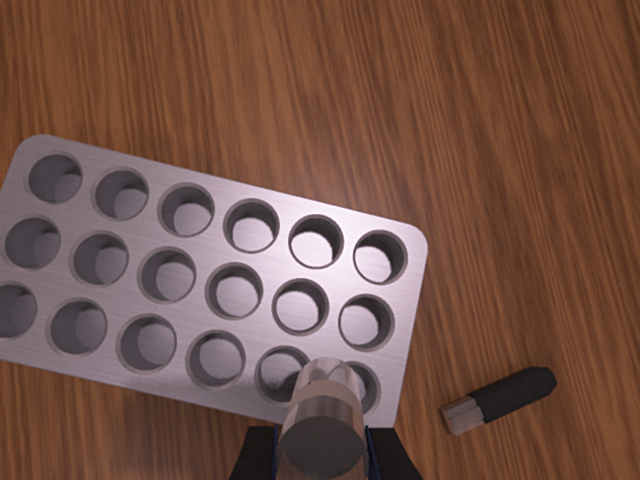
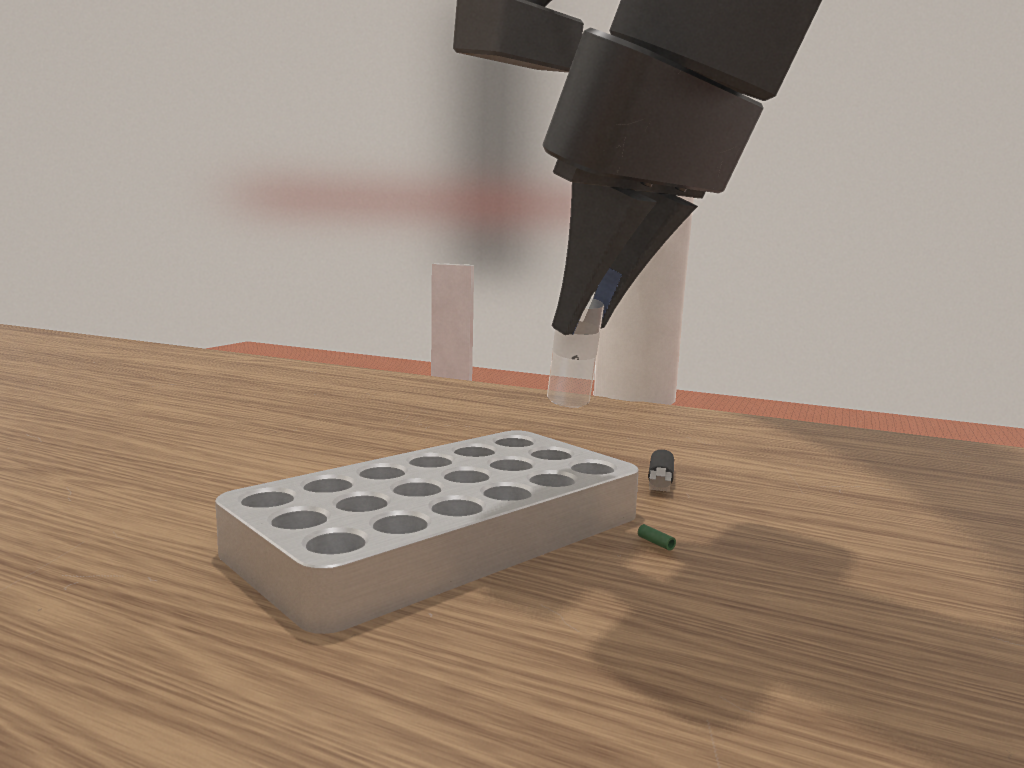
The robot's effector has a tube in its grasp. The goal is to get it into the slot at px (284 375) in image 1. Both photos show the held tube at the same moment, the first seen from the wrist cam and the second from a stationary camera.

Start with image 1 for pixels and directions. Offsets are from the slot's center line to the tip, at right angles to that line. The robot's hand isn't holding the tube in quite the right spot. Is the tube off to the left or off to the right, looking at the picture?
It's off to the right.
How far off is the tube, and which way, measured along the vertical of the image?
2 mm toward the top
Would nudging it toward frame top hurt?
Yes
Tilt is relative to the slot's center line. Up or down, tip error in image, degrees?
Up 9°
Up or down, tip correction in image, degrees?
Down 9°
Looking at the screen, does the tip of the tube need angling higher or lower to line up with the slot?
Lower
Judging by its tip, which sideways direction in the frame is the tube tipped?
Right
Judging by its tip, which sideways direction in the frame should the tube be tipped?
Left
